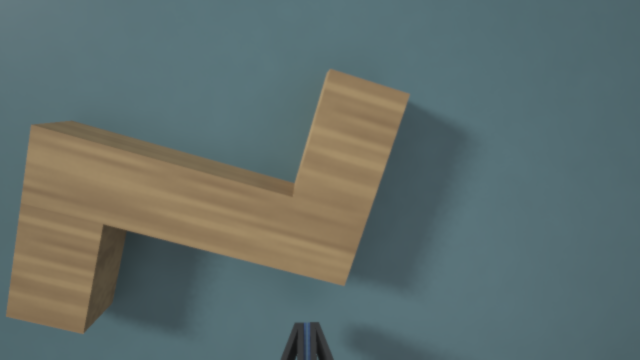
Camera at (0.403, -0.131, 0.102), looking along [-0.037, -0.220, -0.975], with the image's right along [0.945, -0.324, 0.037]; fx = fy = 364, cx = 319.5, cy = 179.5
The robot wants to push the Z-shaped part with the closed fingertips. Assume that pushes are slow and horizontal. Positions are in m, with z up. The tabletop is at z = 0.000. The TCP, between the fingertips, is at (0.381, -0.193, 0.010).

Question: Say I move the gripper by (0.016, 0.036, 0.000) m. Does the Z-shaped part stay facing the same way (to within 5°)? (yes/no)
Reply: no

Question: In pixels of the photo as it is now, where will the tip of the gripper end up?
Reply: (318, 198)

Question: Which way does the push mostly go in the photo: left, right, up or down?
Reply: up

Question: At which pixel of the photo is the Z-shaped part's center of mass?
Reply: (206, 202)

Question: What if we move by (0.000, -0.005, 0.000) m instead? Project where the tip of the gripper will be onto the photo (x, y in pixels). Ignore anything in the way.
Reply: (312, 347)
